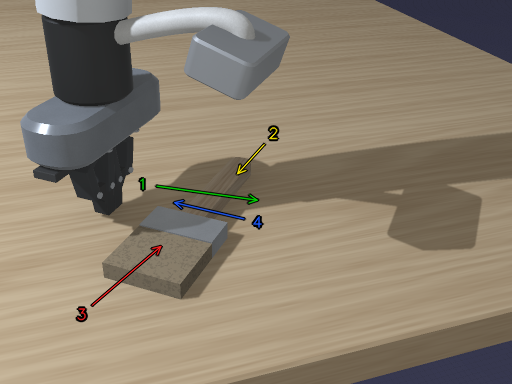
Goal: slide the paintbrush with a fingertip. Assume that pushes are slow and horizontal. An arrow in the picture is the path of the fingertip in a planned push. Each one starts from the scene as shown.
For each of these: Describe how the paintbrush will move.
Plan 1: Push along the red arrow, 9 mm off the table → It slides along with almost no turn.
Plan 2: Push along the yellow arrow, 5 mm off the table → It slides along with almost no turn.
